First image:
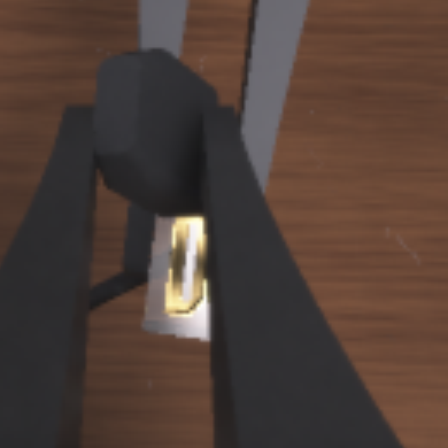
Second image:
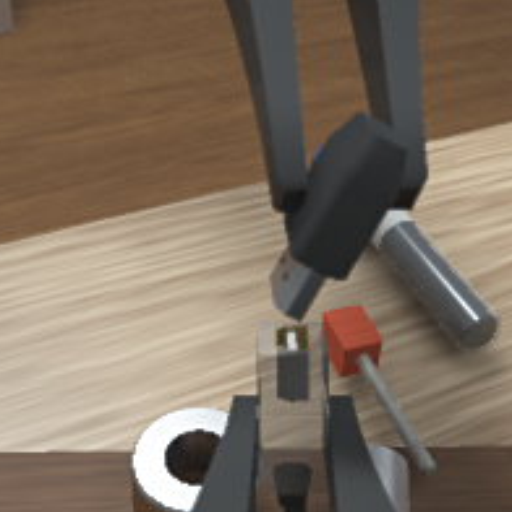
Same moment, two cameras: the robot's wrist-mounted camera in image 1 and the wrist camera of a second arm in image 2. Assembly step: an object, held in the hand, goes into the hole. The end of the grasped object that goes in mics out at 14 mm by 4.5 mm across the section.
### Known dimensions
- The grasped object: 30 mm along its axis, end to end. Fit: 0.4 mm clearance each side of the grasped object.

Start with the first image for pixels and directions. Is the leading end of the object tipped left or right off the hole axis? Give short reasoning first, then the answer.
Leading end at [214, 169]
30 mm back along its center line: [116, 104]
If it were straight, that would be at [227, 157]
The difference has a component of 110.3 px left
At about 8.05 px/mm, that's 110.3 / 8.05 = 13.7 mm
Its rear end leans asin(13.7 / 30) = 27° that way, so its leading end points right
=> right
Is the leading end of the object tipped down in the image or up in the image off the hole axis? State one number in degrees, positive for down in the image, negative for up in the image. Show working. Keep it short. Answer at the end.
Leading end at [214, 169]
30 mm back along its center line: [116, 104]
If it were straight, that would be at [227, 157]
The difference has a component of 55.9 px up in the image
At about 8.18 px/mm, that's 55.9 / 8.18 = 6.8 mm
Its rear end leans asin(6.8 / 30) = 13° that way, so its leading end points down in the image
=> 13
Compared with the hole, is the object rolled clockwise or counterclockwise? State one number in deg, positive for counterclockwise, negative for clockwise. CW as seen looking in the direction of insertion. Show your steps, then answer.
Across its leading end, its midline runs from [212, 217] to [216, 122]
Matched to the hole, that would run from [207, 217] to [221, 122]
So it's rolled about 7° counterclockwise
=> 7
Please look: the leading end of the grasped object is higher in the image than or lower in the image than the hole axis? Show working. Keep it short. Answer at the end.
Leading end at [214, 169], hole at [190, 262]
Gap along the axis ≈ 10.2 mm
Pushed straight in, it lands at [211, 172]
Its miss has a component of 90.2 px up in the image
Scale that way ≈ 6.78 px/mm
Offset = 90.2 / 6.78 = 13.3 mm
=> higher
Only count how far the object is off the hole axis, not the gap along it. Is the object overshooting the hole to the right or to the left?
right
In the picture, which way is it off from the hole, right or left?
right
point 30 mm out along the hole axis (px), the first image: [198, 269]
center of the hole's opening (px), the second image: [291, 337]
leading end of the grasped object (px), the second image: [283, 296]
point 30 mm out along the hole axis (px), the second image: [291, 162]
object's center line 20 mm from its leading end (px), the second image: [347, 188]
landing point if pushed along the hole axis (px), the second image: [283, 360]
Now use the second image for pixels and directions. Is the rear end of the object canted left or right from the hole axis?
right
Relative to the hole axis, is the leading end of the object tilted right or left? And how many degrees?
29° left
